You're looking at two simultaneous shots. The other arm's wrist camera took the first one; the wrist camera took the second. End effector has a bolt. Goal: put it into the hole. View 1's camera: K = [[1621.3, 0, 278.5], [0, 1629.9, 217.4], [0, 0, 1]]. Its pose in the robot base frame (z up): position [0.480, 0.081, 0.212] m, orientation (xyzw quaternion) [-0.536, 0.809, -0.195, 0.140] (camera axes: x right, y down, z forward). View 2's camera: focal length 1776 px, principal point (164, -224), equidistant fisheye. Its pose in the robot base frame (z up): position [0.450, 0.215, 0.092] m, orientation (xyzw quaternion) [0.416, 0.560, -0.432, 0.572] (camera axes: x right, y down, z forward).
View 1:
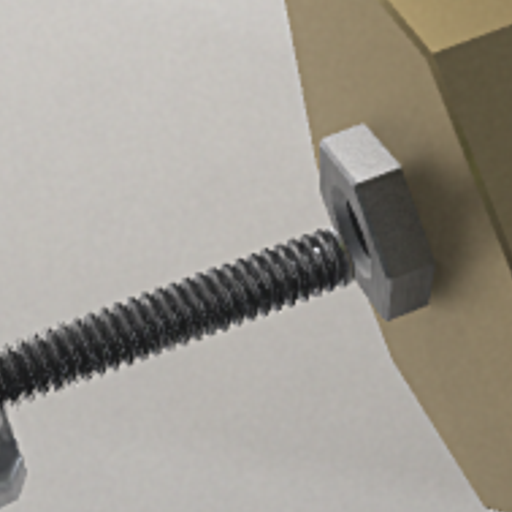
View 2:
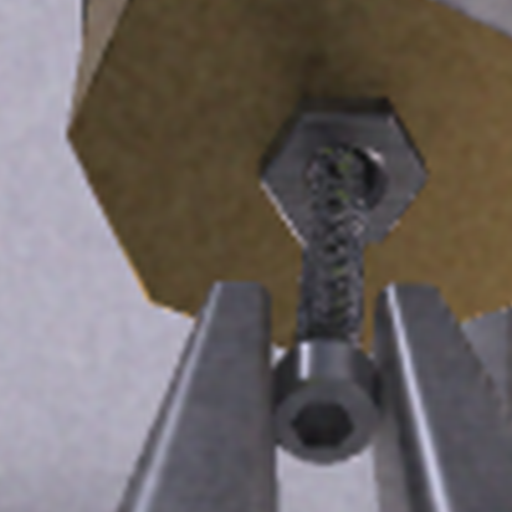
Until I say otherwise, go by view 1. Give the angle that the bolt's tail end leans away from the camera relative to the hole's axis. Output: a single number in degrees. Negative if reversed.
-5
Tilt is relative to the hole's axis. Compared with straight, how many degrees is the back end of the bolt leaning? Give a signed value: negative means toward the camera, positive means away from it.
-5°
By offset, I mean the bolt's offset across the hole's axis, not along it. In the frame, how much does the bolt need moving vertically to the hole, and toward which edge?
1.6 mm, toward the top edge
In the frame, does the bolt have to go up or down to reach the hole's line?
It has to go up in the frame.
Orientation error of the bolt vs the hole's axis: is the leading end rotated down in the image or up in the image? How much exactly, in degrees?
1 degree down
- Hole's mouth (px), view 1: (351, 231)
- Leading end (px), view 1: (342, 254)
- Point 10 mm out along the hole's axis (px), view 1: (251, 270)
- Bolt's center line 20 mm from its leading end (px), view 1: (138, 328)
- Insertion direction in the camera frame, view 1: [0.92, -0.35, 0.17]
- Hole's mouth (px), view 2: (344, 181)
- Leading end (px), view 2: (338, 172)
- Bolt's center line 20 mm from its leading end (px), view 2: (332, 270)
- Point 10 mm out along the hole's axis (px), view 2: (350, 229)
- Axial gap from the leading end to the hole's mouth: 1.9 mm
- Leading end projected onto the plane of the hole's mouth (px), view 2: (337, 163)
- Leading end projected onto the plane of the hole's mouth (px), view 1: (360, 247)
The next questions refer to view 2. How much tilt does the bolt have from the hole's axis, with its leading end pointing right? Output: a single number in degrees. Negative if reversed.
5
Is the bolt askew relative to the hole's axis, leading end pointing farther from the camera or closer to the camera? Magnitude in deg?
2 degrees farther
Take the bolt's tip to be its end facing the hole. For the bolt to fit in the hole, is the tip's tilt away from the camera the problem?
Yes
